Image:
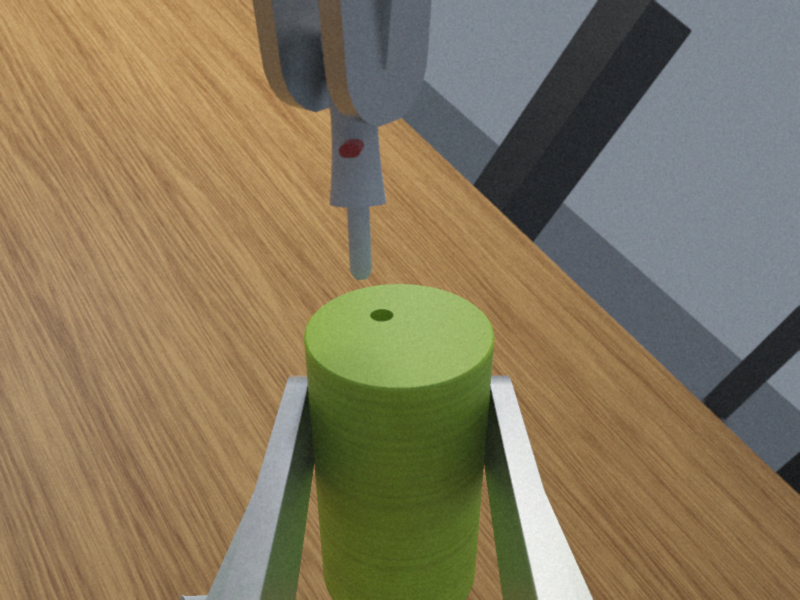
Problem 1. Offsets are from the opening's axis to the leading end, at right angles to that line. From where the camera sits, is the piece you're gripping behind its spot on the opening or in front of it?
In front
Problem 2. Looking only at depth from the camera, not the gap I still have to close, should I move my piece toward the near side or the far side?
Toward the far side.
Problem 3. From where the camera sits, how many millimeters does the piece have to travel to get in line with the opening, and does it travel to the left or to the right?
3.3 mm, to the right
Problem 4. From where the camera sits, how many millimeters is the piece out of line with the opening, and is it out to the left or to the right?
3.3 mm, to the left
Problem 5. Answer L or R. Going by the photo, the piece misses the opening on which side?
L
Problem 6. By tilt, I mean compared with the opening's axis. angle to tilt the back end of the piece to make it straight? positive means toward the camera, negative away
+14°
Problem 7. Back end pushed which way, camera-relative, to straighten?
Toward the camera.
